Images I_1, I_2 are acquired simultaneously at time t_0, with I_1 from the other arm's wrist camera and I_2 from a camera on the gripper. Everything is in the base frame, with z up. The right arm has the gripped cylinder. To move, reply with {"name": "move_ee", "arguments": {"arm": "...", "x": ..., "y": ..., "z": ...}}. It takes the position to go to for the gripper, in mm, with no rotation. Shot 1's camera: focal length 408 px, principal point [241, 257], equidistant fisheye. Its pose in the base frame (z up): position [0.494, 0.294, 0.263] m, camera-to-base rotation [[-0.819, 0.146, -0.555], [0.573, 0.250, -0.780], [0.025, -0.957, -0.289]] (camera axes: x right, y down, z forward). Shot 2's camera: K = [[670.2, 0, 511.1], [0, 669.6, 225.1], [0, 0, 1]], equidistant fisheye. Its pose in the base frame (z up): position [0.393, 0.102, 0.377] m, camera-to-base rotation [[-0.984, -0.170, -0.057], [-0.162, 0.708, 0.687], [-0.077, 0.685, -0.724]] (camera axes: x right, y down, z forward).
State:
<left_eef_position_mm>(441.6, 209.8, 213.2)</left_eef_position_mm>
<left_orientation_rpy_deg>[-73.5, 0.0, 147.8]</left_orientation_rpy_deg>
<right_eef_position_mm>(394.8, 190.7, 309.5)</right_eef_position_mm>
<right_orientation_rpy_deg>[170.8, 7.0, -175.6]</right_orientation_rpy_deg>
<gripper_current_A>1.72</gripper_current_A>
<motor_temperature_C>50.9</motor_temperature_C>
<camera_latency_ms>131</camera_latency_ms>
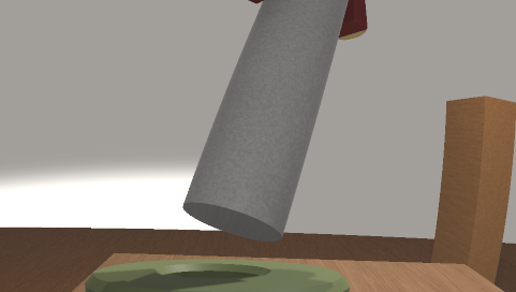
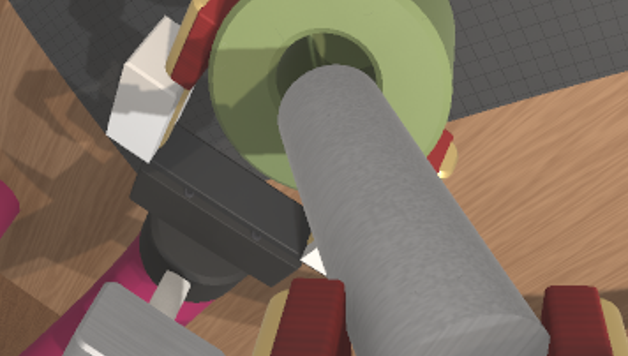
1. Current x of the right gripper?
394.8
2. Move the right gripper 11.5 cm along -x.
{"name": "move_ee", "arguments": {"arm": "right", "x": 279.8, "y": 190.7, "z": 309.5}}
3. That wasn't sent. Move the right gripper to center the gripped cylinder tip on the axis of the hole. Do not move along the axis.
{"name": "move_ee", "arguments": {"arm": "right", "x": 399.3, "y": 187.7, "z": 309.5}}
